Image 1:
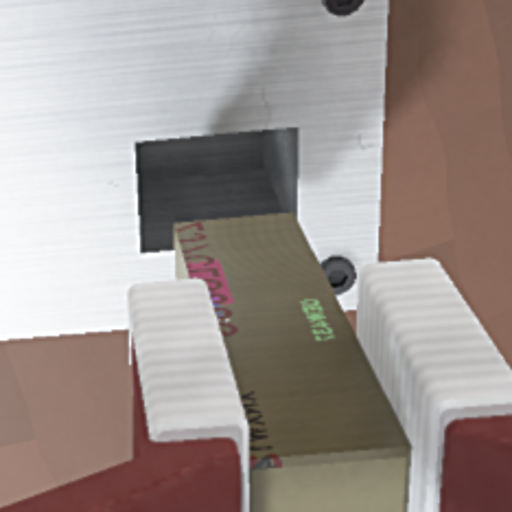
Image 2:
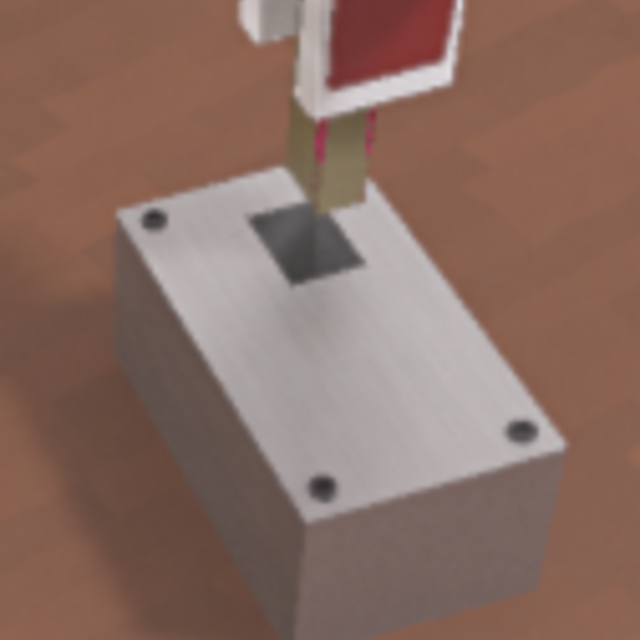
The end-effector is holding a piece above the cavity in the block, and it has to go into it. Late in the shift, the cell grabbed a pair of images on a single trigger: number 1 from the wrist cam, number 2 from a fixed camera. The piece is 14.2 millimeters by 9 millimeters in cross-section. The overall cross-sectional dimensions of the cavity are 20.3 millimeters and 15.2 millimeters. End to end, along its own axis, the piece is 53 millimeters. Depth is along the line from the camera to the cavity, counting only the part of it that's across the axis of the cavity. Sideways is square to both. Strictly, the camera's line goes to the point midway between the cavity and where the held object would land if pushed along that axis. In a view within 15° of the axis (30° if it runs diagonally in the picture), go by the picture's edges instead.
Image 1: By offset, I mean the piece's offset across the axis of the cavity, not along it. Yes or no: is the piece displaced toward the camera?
No
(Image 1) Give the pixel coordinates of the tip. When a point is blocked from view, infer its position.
[233, 250]
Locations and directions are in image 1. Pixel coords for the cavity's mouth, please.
[217, 191]
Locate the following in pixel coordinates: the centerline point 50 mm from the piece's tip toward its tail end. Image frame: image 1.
[320, 483]
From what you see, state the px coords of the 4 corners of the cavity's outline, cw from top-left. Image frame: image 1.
[134, 141], [298, 126], [297, 240], [140, 253]
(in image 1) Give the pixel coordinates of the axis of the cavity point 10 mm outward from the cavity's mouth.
[228, 222]
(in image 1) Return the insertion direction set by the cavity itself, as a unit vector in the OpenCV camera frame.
[0.01, -0.48, 0.88]
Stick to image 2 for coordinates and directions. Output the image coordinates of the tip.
[324, 187]
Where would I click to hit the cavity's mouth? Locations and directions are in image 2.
[305, 241]
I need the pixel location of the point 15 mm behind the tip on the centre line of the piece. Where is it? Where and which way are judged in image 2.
[330, 124]
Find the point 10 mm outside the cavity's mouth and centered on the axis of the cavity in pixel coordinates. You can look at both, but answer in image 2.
[309, 200]
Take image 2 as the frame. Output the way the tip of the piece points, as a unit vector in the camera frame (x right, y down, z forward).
[0.10, 0.70, 0.71]
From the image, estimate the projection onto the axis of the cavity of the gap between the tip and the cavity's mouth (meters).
0.012 m
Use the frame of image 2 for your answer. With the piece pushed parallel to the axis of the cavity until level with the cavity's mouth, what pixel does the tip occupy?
[319, 236]
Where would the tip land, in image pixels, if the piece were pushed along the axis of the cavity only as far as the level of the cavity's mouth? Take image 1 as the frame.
[219, 212]
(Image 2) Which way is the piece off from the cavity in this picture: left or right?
right
